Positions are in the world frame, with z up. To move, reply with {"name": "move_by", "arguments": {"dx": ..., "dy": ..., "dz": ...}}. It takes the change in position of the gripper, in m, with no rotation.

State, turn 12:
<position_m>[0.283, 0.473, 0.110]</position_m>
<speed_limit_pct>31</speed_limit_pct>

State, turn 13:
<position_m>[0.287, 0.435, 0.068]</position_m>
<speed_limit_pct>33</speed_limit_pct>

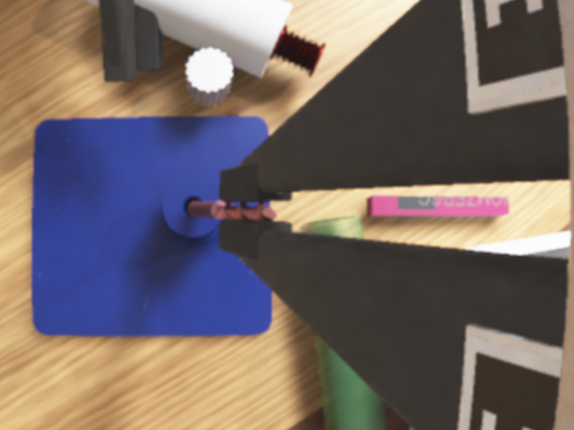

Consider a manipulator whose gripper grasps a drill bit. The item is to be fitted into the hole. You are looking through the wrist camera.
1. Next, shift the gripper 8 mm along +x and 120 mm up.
{"name": "move_by", "arguments": {"dx": 0.008, "dy": 0.000, "dz": 0.120}}
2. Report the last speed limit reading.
33%
